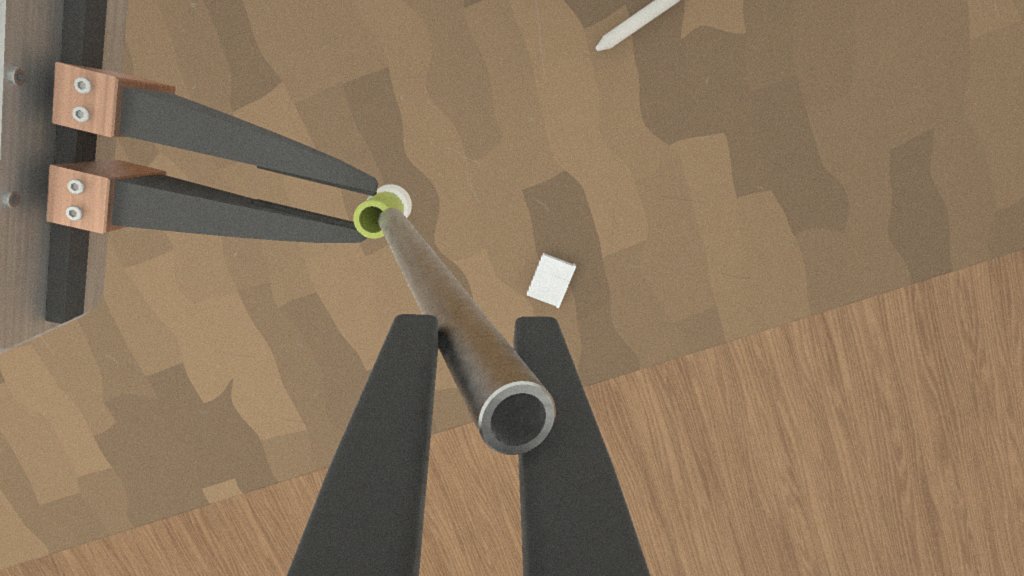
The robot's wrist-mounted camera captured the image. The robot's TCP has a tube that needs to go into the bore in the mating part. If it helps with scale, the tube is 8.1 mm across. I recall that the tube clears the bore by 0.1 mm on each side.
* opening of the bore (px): (372, 219)
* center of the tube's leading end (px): (392, 220)
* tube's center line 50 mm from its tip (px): (413, 254)
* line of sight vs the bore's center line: 13°
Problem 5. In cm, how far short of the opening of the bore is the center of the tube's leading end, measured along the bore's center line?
Can't tell exactly when looking along the axis: about 0 to 1.6 cm. A look from the side would settle it.
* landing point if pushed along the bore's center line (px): (392, 220)
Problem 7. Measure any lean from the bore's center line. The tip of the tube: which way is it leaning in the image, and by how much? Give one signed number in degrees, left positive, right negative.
14°
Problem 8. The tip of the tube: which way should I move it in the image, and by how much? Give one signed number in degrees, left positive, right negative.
-14°
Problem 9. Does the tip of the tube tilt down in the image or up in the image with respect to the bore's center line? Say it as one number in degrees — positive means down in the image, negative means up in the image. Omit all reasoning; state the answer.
-1
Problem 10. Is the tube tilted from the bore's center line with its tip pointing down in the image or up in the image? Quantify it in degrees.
up, 1°
